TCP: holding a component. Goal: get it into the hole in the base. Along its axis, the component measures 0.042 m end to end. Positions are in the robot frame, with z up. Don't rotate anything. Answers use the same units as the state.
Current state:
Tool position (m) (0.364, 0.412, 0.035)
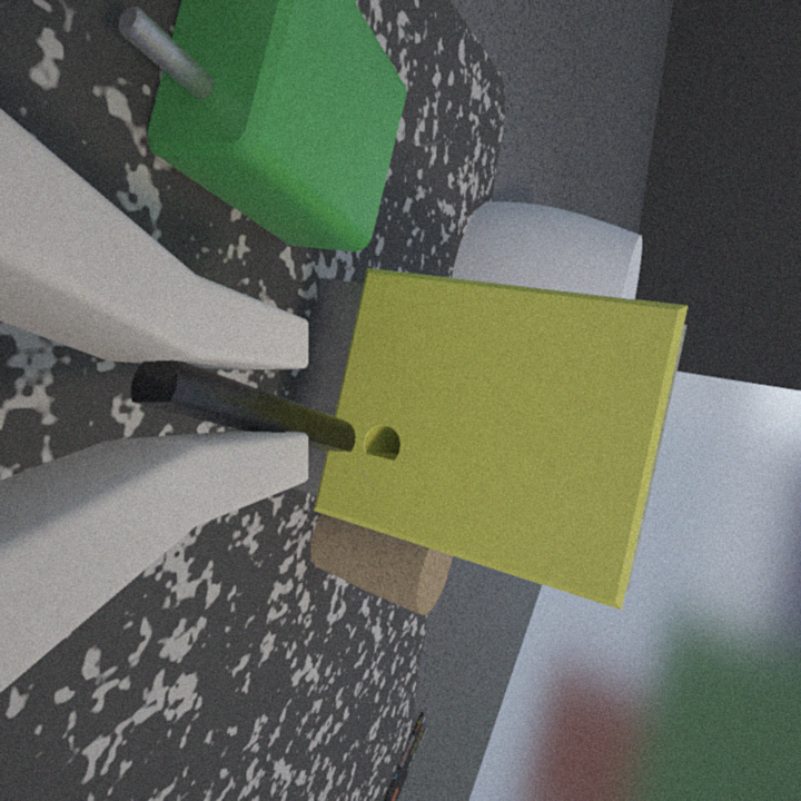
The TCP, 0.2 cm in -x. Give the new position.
(0.362, 0.412, 0.035)
